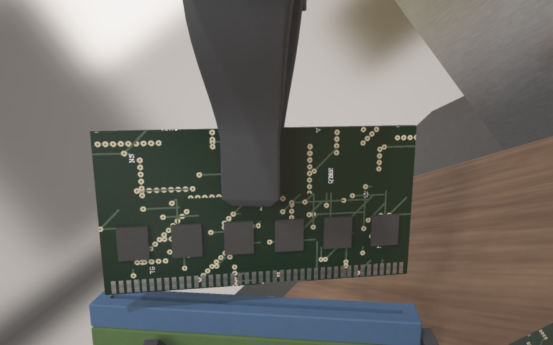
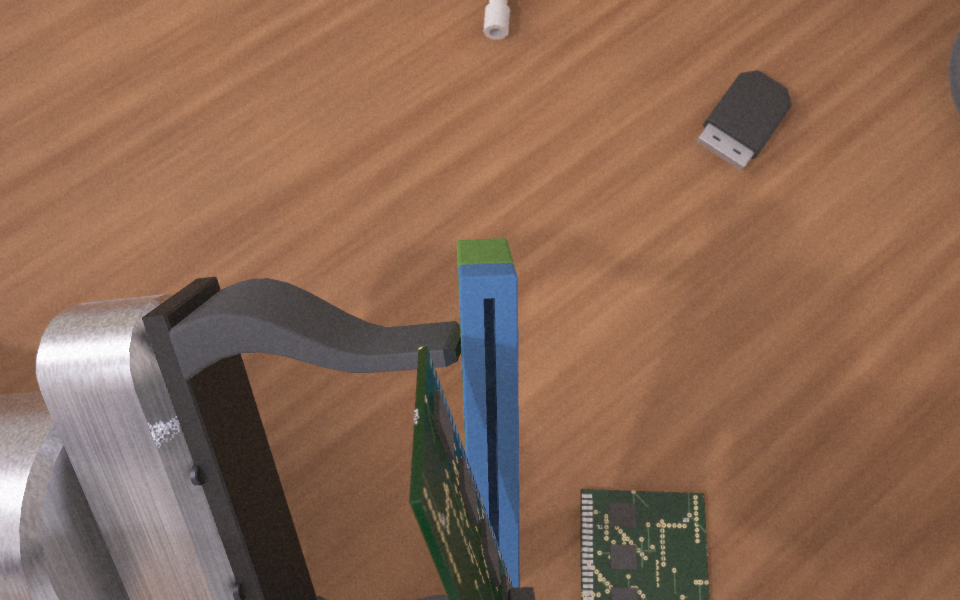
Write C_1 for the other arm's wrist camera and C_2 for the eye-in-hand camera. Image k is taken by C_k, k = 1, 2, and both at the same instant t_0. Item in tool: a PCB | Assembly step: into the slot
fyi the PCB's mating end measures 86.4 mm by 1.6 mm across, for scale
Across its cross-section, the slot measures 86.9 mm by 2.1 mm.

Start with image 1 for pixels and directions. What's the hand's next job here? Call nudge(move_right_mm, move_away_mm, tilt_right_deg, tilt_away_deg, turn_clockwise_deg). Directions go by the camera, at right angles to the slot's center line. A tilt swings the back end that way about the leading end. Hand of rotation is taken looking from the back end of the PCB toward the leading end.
nudge(-3.6, 2.1, 0, 0, 15)
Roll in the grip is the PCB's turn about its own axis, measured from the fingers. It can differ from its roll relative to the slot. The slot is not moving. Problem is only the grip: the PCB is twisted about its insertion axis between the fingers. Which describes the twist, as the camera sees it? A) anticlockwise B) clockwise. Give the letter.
A
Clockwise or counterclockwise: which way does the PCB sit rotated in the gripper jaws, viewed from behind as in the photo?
Counterclockwise
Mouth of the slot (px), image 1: (251, 303)
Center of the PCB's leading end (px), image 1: (263, 283)
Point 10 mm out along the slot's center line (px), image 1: (250, 272)
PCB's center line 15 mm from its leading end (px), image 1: (262, 233)
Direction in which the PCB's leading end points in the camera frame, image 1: [0.00, 0.98, 0.21]
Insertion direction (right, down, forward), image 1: [0.00, 0.98, 0.21]
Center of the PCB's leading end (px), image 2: (488, 528)
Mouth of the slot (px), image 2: (493, 489)
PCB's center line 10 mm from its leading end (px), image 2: (491, 563)
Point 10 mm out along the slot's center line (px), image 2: (496, 520)
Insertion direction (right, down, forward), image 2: [-0.05, -0.38, 0.92]
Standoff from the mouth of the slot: 0.8 cm
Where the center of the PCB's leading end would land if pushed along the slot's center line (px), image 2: (486, 504)
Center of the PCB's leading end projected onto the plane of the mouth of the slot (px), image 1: (263, 307)
